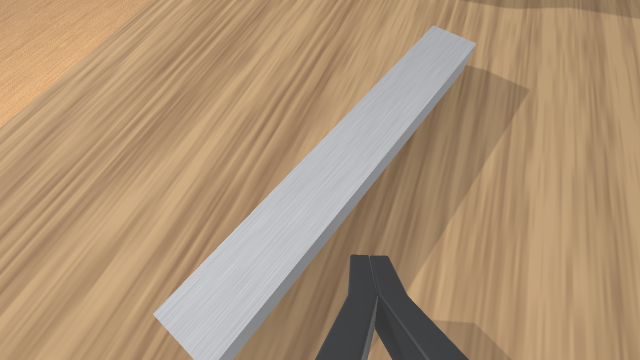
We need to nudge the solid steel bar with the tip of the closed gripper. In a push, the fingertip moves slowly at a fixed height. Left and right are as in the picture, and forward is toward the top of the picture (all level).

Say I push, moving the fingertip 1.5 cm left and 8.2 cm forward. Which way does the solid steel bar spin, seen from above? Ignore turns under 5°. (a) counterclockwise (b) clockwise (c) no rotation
b

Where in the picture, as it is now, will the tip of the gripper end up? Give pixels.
[323, 100]

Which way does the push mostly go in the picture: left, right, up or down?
up
